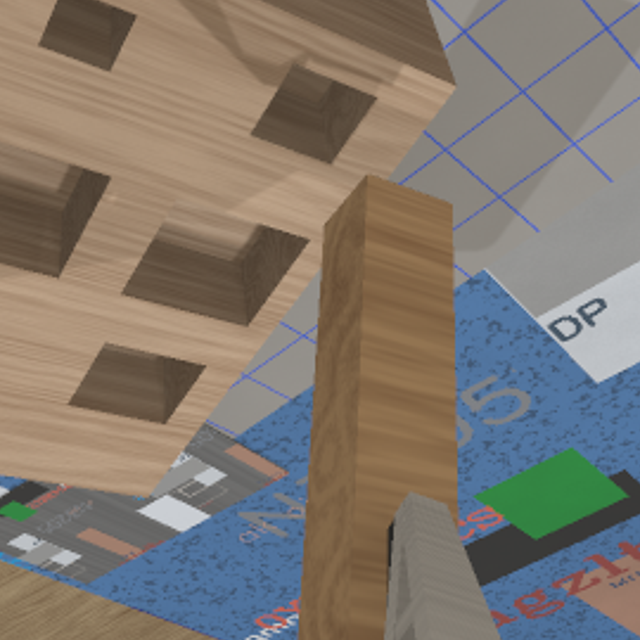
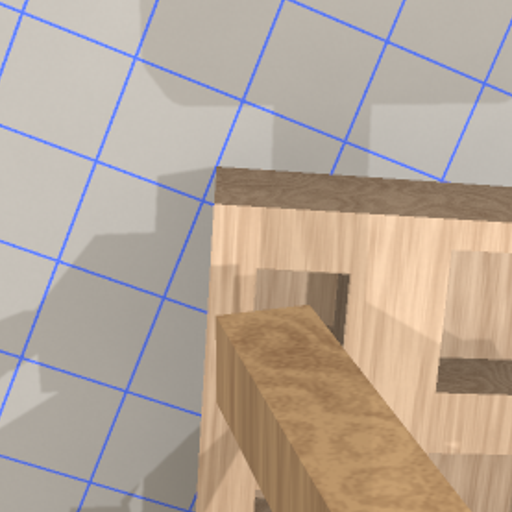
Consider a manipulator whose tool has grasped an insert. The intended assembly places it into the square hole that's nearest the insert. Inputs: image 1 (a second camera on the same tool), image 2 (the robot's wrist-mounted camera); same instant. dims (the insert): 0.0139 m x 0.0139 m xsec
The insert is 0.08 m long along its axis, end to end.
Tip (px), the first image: [387, 209]
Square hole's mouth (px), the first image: [313, 117]
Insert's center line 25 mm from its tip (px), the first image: [383, 359]
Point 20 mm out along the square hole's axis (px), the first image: [329, 197]
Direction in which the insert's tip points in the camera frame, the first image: [0.02, -0.85, 0.52]
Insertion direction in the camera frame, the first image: [-0.17, -0.74, 0.65]
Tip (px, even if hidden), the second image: [261, 350]
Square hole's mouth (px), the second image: [300, 316]
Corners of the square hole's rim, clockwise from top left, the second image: [257, 270], [349, 274], [342, 360], [251, 357]
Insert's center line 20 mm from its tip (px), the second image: [301, 414]
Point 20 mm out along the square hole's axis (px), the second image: [307, 358]
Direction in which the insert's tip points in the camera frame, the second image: [-0.40, -0.33, 0.85]
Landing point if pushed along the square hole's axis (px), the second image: [257, 290]
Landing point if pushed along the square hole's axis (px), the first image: [357, 92]

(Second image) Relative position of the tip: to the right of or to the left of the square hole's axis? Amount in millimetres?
6.7 mm left

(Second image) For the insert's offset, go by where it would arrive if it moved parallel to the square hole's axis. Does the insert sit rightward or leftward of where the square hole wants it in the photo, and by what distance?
Leftward, 6.7 mm

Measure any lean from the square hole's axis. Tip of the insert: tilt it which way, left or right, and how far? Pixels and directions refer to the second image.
13° to the right

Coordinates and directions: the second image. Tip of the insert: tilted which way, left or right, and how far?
13° to the left

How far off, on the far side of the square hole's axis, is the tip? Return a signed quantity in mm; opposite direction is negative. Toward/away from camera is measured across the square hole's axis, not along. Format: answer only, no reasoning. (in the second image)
-5.5

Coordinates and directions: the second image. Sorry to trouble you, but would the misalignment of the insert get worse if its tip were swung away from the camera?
No

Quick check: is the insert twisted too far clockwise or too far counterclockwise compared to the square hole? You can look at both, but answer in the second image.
counterclockwise

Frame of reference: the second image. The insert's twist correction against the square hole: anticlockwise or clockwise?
The twist correction is clockwise.

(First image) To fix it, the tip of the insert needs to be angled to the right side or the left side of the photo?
It needs to be angled to the left side.

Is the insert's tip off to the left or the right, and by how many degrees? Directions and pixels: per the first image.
The right, 12°
